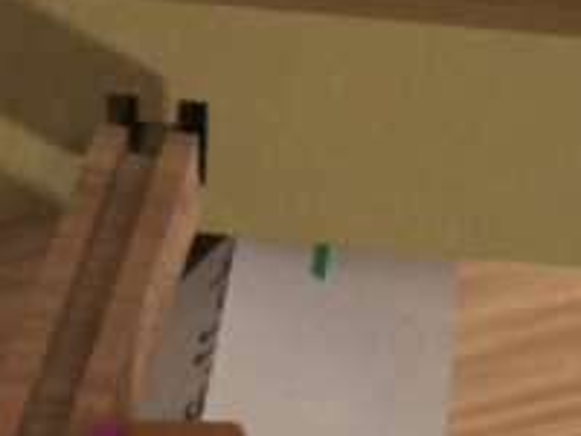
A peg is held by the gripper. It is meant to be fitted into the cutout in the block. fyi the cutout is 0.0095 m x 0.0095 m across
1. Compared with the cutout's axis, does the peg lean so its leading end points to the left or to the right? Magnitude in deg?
3° right

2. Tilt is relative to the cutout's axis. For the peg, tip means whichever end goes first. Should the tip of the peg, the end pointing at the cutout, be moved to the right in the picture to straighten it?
No

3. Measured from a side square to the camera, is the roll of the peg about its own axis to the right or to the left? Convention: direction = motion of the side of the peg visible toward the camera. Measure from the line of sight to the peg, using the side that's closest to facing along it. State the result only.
left
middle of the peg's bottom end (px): [149, 170]
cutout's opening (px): [156, 140]
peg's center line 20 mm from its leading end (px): [101, 308]
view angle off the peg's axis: 38°
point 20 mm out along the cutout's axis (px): [123, 275]
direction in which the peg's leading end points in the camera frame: [0.17, -0.71, 0.68]
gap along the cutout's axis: 5 mm
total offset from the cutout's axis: 0 mm
